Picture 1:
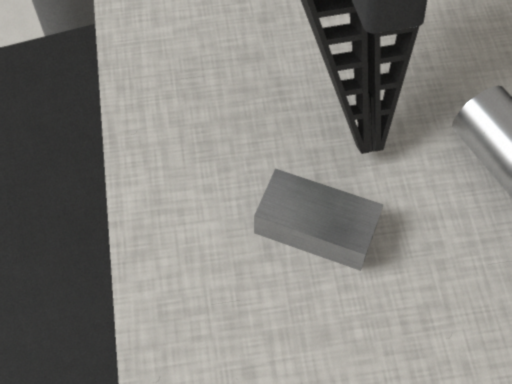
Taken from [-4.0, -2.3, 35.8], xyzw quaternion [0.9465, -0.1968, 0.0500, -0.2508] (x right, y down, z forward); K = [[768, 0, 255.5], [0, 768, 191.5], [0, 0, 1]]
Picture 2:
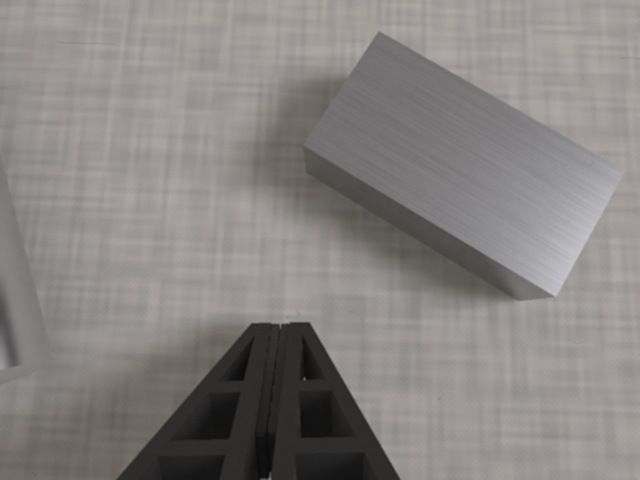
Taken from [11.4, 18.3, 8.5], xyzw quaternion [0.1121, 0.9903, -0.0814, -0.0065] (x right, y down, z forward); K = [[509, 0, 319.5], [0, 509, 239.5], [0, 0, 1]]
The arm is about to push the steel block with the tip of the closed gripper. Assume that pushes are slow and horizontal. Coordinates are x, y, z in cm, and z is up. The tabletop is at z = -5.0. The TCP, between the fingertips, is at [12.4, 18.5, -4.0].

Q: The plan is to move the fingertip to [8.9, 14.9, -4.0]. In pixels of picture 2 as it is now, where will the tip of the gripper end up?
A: [386, 167]

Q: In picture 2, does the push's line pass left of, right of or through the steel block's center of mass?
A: Left of it

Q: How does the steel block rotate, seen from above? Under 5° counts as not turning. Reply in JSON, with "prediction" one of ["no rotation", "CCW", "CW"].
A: {"prediction": "CW"}

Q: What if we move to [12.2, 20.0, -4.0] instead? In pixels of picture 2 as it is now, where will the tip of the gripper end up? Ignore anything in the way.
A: [304, 402]

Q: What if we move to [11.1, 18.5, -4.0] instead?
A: [337, 328]
